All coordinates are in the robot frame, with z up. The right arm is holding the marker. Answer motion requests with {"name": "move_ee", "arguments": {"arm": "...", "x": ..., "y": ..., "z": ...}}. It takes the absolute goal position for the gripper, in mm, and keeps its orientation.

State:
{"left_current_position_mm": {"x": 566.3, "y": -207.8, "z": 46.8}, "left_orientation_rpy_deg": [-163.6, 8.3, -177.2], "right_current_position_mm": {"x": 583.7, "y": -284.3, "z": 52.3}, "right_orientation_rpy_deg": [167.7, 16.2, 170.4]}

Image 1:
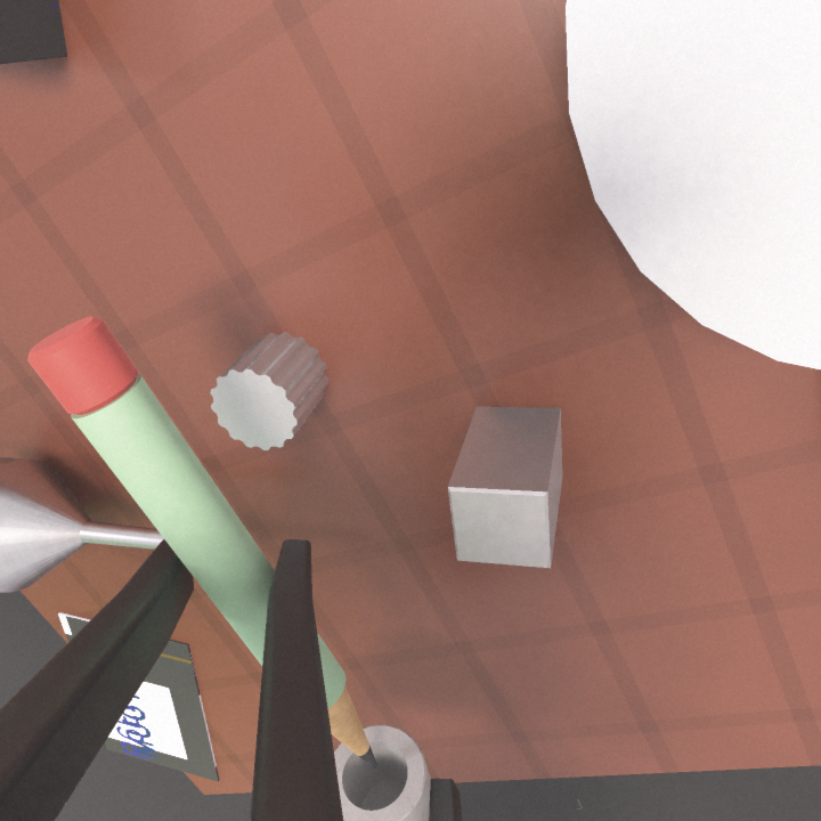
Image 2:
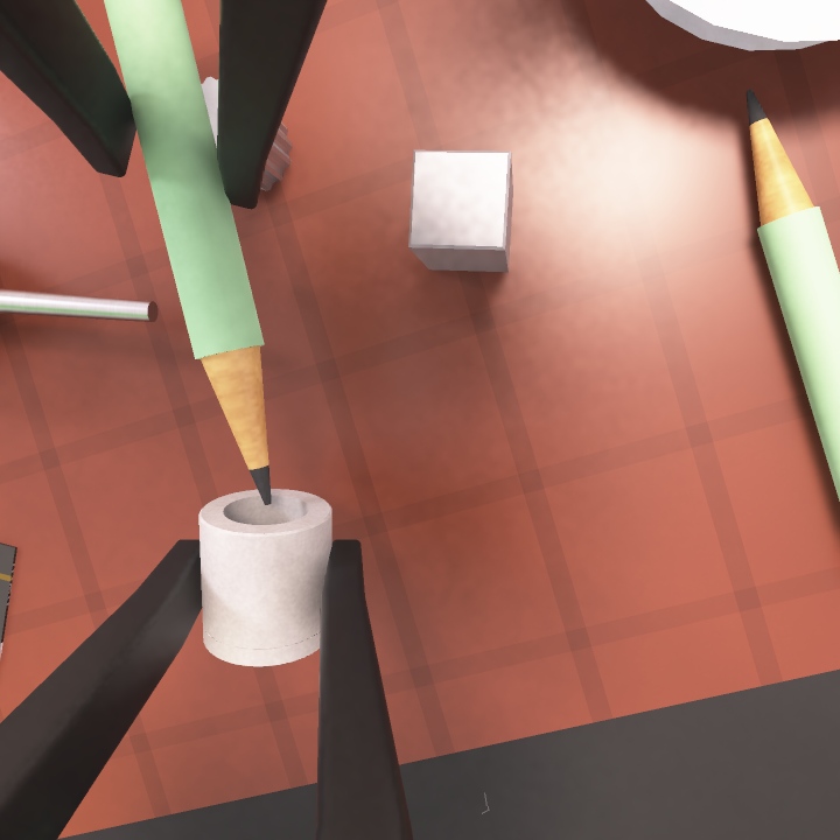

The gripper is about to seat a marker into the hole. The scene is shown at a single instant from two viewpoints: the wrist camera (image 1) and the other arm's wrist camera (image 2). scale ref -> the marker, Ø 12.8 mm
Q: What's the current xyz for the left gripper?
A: {"x": 566.3, "y": -207.8, "z": 46.8}

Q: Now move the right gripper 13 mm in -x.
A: {"name": "move_ee", "arguments": {"arm": "right", "x": 570.7, "y": -284.3, "z": 52.3}}
